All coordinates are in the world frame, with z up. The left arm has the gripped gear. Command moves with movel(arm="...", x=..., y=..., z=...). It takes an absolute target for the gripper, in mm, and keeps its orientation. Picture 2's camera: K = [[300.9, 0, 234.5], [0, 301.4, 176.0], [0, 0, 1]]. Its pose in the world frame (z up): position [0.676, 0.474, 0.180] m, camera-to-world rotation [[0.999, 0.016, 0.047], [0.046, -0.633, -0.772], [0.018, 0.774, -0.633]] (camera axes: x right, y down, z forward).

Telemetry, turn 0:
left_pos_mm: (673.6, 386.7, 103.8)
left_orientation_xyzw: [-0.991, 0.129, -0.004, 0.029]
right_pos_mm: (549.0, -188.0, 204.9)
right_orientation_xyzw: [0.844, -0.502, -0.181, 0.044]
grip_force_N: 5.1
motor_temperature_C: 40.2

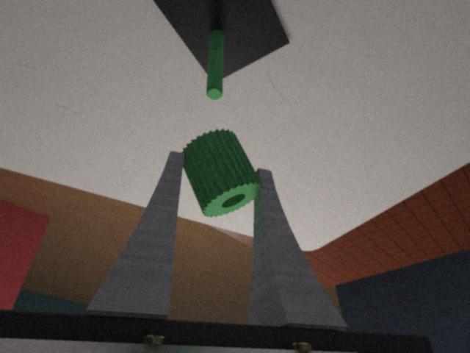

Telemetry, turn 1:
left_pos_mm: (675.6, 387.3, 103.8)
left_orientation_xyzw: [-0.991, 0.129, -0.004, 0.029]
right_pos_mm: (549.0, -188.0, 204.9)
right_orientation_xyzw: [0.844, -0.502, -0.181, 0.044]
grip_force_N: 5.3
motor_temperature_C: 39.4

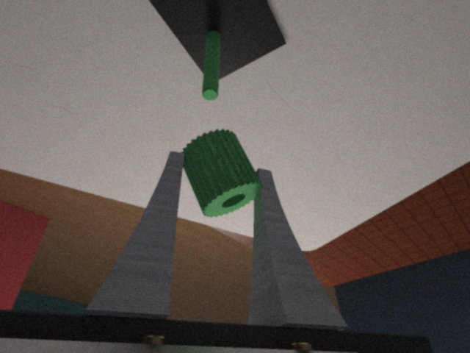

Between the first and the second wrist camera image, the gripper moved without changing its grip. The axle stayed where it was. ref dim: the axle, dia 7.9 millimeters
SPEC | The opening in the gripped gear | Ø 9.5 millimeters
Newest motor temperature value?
39.4 C
